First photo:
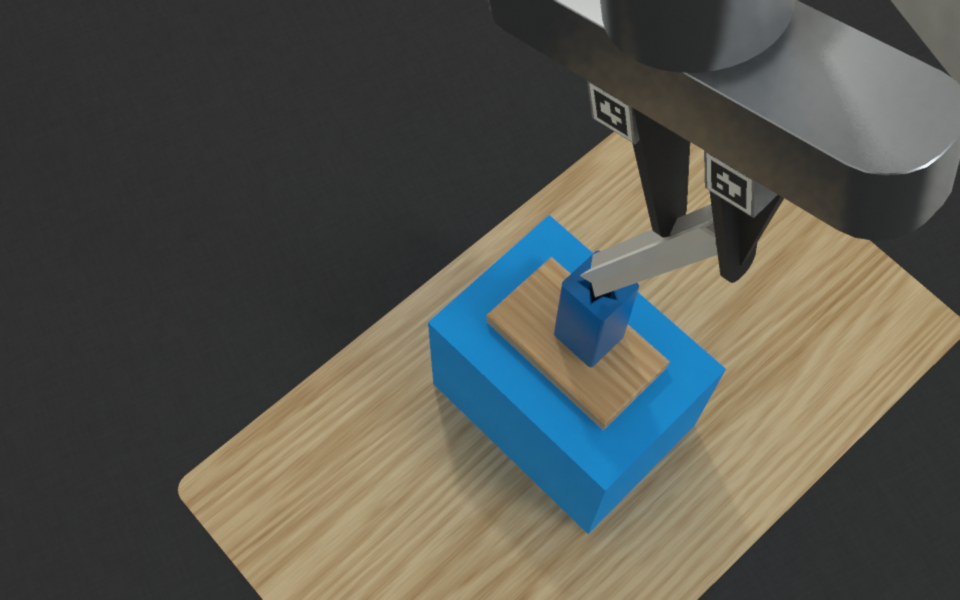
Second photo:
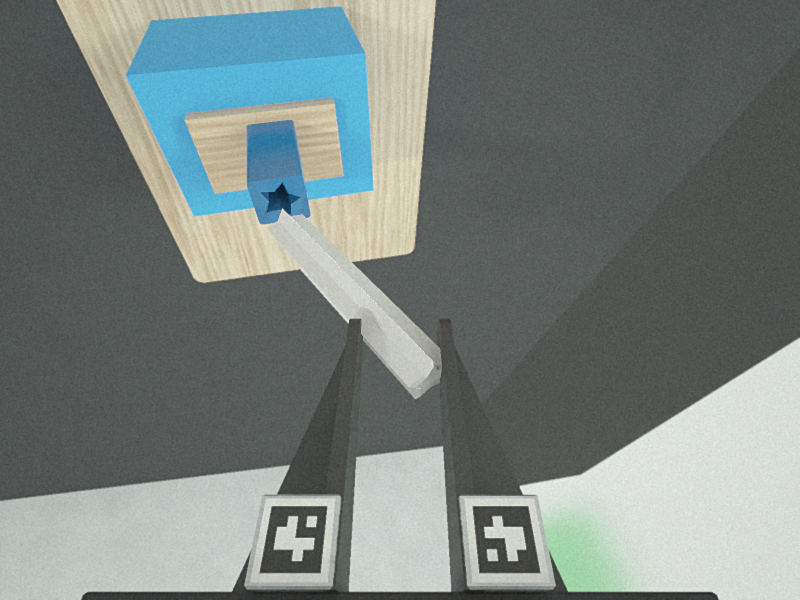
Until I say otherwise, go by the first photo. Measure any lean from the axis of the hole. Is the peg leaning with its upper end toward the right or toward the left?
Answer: Its upper end is leaning toward the right.
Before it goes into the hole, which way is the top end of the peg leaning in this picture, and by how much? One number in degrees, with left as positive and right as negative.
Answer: -21°
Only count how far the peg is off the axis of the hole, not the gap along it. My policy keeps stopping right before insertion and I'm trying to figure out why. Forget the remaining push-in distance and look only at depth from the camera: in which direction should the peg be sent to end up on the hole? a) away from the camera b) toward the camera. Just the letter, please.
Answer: a
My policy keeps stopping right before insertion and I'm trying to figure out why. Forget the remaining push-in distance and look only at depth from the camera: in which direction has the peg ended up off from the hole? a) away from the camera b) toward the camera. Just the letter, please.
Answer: b
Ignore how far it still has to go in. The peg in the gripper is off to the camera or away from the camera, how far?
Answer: To the camera, 2.9 mm.
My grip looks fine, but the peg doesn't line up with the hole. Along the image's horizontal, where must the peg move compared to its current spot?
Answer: To the right of it.
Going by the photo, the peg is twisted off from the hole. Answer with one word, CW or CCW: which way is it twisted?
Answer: CCW
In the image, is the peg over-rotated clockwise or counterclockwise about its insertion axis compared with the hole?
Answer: counterclockwise
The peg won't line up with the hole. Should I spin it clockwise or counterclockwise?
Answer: Spin it 14° clockwise.
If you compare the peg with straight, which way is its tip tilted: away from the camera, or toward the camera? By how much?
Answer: Away from the camera, 11 degrees
